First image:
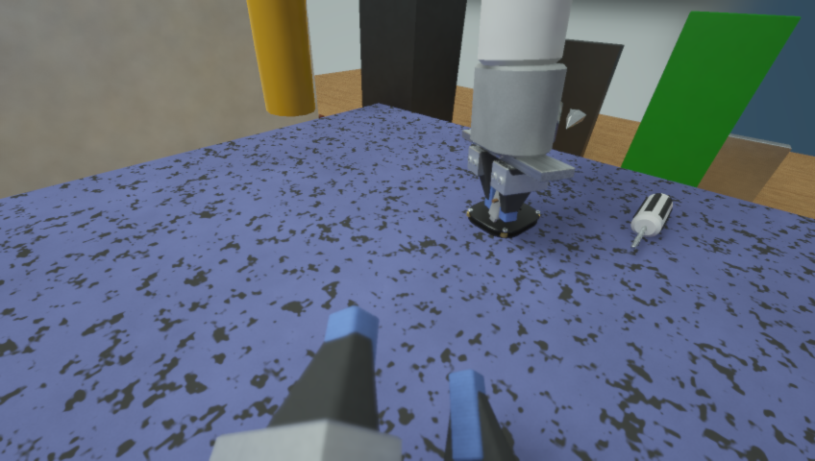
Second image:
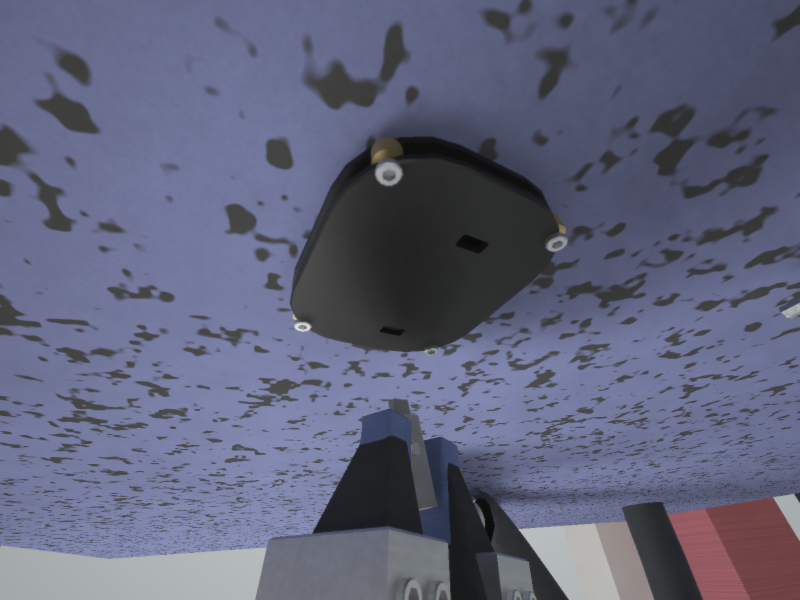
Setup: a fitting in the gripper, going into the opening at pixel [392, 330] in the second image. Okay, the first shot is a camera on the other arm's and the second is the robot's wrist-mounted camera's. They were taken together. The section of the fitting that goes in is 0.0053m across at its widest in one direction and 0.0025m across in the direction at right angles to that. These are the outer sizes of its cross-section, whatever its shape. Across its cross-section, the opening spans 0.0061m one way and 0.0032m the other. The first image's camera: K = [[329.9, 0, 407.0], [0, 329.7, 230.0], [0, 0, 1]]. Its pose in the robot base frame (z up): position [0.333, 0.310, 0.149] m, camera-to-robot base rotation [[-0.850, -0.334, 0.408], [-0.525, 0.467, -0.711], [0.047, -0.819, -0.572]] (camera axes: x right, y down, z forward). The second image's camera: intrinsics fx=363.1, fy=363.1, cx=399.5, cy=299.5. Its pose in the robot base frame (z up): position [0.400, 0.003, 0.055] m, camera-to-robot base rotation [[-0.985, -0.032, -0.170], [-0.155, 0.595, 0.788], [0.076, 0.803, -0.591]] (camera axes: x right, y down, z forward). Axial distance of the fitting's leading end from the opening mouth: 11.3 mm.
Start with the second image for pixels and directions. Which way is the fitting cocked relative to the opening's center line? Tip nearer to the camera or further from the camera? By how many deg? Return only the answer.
4° nearer
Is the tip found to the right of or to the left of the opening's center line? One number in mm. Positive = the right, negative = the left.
0
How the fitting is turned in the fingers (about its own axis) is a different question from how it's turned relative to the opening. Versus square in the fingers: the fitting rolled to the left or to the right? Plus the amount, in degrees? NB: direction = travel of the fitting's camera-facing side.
16° left
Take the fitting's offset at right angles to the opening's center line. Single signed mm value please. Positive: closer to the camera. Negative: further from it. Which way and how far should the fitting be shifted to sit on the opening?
18
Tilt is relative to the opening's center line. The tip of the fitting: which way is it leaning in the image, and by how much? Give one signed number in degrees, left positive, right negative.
6°
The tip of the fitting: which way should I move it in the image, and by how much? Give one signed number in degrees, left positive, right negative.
-6°
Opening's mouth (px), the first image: (493, 220)
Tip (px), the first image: (492, 220)
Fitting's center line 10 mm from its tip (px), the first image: (496, 209)
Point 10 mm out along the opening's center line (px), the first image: (496, 210)
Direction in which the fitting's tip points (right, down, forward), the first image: [-0.12, 0.75, 0.65]
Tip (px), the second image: (397, 400)
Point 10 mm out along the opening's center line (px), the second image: (395, 366)
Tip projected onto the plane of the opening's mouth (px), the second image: (395, 363)
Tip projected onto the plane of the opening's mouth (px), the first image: (489, 232)
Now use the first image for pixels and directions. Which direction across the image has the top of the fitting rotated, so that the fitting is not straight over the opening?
Right
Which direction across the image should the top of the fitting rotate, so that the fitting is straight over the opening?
Left
